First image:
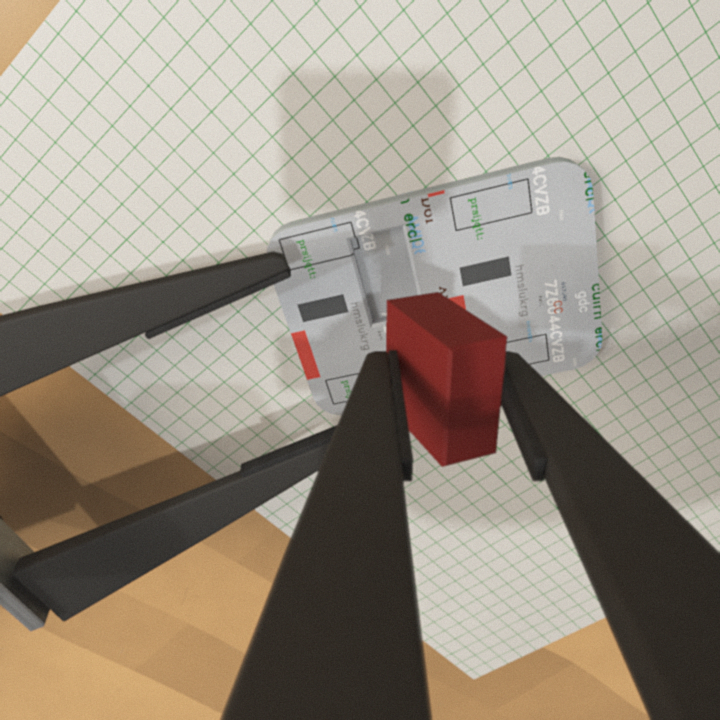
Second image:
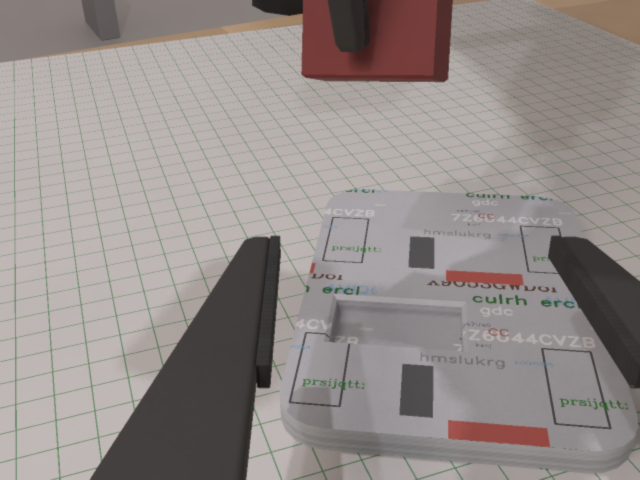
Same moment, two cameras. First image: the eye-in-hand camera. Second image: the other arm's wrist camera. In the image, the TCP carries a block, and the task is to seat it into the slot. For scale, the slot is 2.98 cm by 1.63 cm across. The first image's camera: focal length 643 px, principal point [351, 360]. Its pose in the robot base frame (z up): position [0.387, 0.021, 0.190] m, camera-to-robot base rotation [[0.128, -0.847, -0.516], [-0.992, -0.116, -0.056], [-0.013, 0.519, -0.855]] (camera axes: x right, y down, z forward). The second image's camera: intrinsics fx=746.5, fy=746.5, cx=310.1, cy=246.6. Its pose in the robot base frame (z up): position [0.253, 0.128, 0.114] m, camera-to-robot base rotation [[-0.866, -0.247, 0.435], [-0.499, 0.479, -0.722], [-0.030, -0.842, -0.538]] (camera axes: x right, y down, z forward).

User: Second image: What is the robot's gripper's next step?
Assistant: Swing the block's tail end 23.0° nearer to the camera, pivoting on its leading end. Twist it 14.4° anticlockwise, as seen from its tail end. Move the block 6.1 mm to the right and 5.1 mm nearer to the camera. Then guide it straight in.
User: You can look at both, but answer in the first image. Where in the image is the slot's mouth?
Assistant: [387, 278]
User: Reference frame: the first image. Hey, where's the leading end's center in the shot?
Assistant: [410, 348]
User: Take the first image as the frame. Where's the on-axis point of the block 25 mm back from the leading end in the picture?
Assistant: [466, 397]
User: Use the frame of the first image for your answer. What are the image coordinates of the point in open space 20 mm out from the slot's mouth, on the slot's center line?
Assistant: [389, 307]
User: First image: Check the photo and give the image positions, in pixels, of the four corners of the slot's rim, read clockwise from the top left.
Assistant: [349, 240], [402, 227], [422, 314], [372, 325]
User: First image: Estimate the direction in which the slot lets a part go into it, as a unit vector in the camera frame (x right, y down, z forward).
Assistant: [0.01, -0.52, 0.85]
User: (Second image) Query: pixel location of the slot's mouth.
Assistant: [397, 321]
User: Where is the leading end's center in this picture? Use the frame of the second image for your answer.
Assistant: [375, 80]
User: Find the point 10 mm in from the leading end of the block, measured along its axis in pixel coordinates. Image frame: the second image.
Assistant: [377, 27]
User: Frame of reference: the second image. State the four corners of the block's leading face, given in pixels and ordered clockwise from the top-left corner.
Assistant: [305, 78], [430, 78], [444, 82], [326, 81]
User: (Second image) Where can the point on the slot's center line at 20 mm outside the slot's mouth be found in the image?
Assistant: [400, 248]
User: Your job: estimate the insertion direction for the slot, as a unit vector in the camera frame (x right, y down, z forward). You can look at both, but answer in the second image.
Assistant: [0.03, 0.84, 0.54]
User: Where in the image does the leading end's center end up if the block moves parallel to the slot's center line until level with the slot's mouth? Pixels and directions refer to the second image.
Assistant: [371, 306]
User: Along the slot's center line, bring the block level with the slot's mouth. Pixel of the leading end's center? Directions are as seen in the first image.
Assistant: [398, 256]
